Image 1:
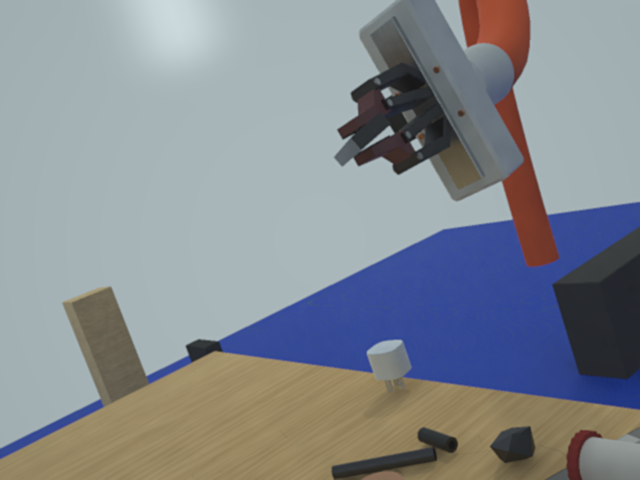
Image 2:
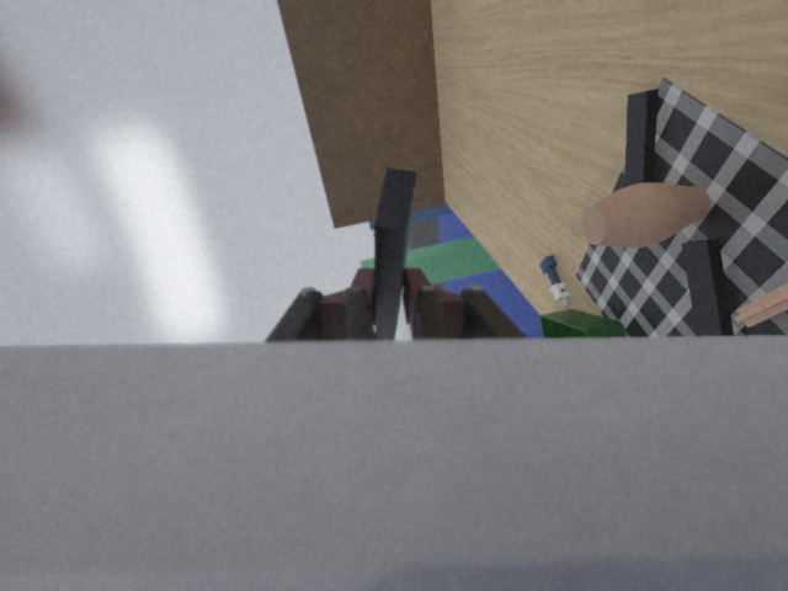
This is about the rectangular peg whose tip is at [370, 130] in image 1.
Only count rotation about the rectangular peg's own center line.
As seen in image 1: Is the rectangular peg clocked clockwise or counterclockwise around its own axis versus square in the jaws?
counterclockwise
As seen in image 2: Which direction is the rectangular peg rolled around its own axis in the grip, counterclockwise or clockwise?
clockwise
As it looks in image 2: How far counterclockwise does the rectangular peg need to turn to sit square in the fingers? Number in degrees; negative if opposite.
+10.6
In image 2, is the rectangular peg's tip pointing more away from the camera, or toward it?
away
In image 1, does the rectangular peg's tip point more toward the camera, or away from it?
toward
